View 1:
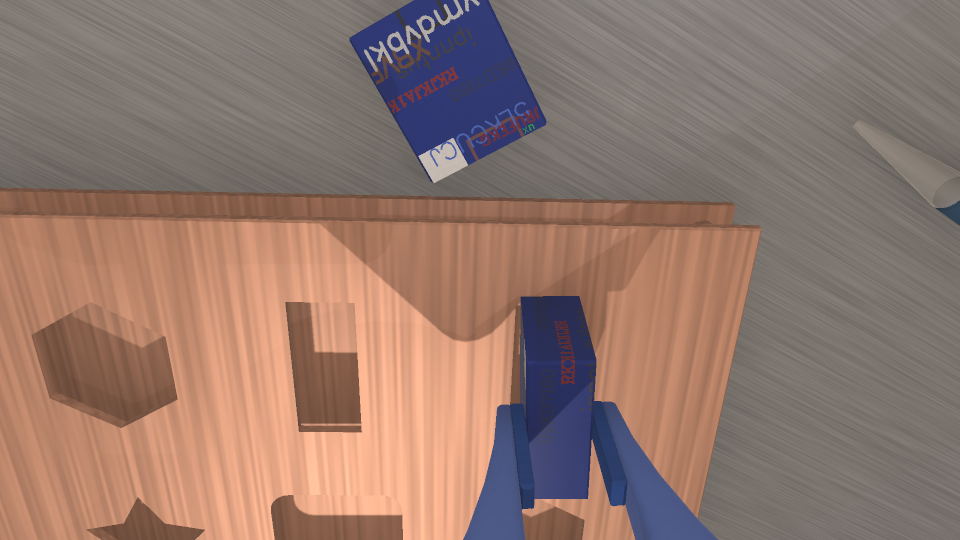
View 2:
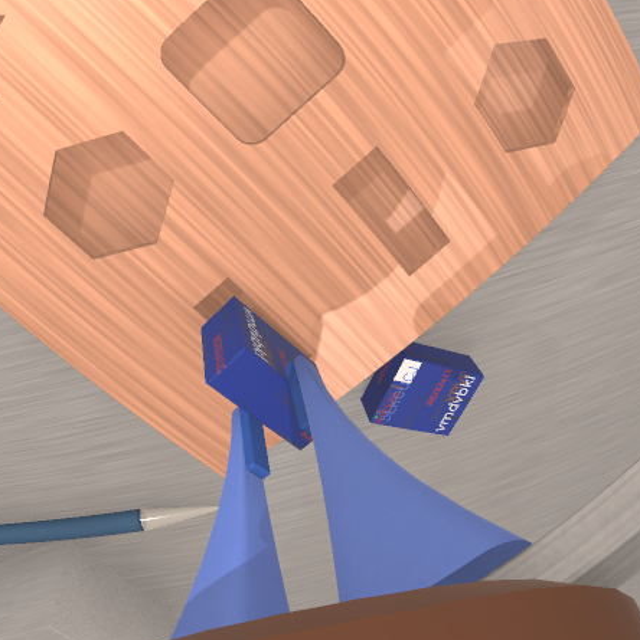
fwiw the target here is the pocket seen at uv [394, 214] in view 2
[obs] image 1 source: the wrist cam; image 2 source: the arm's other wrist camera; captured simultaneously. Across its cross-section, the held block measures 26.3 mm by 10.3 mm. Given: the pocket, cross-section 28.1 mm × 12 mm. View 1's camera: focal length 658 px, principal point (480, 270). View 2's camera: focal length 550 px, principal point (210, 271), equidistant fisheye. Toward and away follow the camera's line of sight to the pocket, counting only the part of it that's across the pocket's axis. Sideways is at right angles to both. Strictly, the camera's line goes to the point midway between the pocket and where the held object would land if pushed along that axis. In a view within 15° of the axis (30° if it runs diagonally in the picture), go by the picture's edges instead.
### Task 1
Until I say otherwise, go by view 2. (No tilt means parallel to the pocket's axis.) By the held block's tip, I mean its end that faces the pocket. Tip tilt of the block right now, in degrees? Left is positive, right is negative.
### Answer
+2.3°
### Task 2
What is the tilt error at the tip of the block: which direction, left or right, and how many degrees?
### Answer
Left, 2.3°
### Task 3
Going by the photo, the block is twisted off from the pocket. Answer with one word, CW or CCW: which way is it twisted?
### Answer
CCW
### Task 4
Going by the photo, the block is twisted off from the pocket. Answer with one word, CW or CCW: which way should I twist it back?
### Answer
CW
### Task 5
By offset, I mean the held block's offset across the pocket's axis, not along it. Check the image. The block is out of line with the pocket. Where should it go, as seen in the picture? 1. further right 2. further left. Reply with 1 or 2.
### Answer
1
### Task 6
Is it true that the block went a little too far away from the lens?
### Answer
Yes
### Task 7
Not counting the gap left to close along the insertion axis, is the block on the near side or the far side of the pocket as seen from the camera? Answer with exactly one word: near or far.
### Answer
far
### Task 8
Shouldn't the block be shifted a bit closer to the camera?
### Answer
Yes
